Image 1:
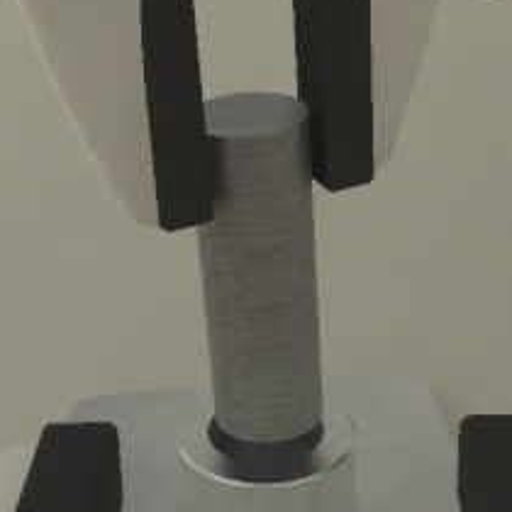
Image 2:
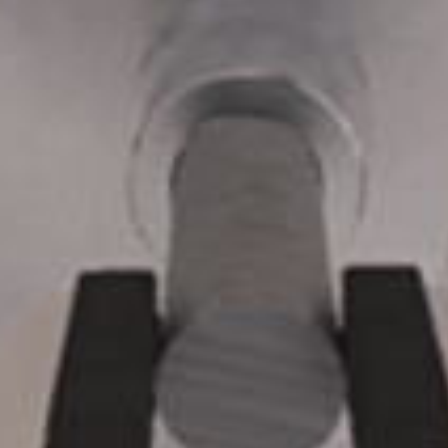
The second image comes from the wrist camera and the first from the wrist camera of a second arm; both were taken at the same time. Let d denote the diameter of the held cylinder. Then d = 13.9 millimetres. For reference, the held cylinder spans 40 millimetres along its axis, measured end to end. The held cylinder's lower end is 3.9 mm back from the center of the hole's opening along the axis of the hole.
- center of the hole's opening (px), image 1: [265, 429]
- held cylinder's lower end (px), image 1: [269, 412]
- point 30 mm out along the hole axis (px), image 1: [261, 224]
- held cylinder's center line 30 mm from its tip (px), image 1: [252, 194]
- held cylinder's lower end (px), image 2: [247, 185]
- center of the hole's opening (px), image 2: [246, 188]
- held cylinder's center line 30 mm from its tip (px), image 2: [249, 330]
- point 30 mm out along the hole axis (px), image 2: [239, 307]
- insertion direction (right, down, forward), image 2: [0.03, -0.40, 0.92]
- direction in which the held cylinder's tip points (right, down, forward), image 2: [0.00, -0.46, 0.89]
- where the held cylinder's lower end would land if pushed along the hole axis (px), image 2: [247, 172]
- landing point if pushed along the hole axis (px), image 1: [269, 436]

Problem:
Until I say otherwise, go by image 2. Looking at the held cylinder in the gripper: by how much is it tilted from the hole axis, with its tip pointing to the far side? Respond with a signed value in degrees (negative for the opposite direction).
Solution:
-4

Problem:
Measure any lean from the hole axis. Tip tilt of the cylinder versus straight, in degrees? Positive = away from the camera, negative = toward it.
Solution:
-4°

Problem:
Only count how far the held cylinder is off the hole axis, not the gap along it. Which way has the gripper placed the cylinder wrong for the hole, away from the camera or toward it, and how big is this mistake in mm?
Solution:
Toward the camera, 2 mm.

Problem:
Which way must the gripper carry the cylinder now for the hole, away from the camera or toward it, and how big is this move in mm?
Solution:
Away from the camera, 2 mm.

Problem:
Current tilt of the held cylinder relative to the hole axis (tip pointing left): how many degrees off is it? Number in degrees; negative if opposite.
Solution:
+2

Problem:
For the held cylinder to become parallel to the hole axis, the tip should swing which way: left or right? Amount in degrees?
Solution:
right, 2°
